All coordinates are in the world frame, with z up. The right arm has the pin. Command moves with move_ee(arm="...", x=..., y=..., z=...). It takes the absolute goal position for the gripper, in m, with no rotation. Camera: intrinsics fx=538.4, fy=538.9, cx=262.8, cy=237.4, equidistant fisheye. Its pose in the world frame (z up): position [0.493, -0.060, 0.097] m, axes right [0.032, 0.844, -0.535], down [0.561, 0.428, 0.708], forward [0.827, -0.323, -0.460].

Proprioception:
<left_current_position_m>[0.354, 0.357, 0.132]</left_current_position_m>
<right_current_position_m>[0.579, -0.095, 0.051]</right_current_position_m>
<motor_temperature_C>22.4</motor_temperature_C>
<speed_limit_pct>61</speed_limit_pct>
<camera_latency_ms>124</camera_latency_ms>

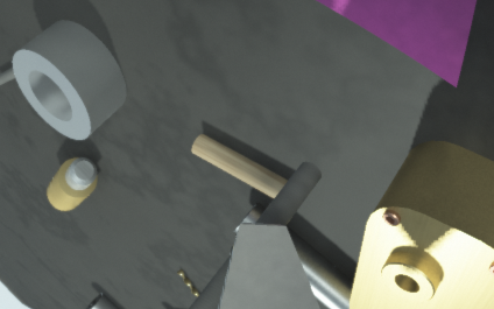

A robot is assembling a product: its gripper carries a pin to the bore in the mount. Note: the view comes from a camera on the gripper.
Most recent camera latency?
124 ms
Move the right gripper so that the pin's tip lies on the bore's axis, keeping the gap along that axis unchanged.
move_ee(arm="right", x=0.605, y=-0.068, z=0.051)
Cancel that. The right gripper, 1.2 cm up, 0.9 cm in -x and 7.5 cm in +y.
move_ee(arm="right", x=0.570, y=-0.020, z=0.063)
